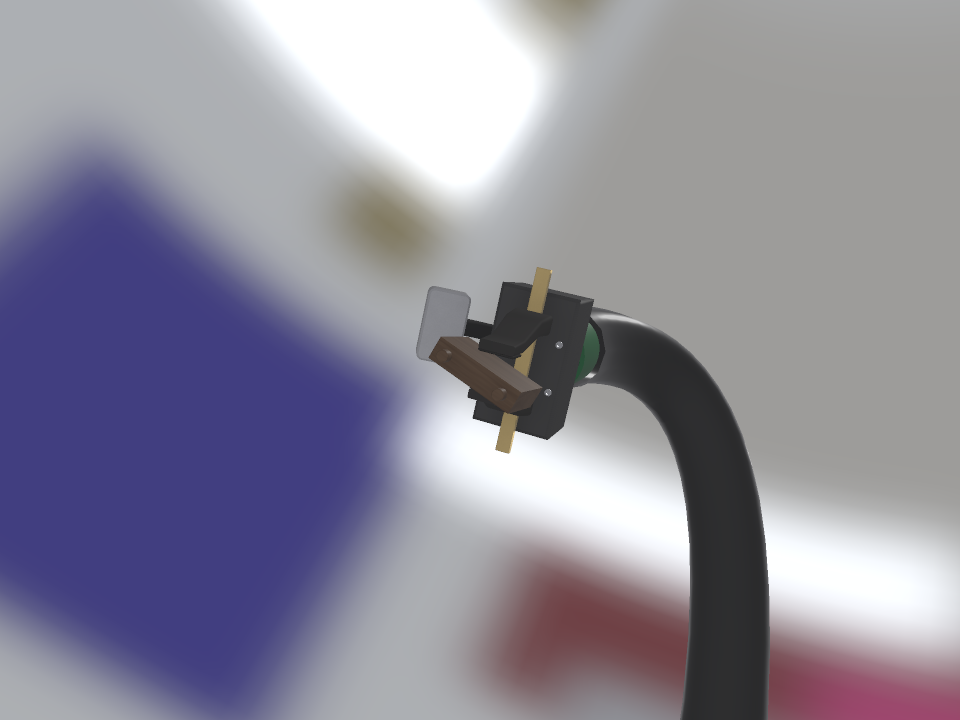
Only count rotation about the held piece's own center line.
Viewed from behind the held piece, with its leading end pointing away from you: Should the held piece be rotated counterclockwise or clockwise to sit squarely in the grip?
clockwise

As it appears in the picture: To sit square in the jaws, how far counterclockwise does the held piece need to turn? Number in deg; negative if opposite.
19

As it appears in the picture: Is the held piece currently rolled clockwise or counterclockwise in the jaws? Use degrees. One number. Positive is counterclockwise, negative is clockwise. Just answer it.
-19

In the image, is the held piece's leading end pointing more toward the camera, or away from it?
toward
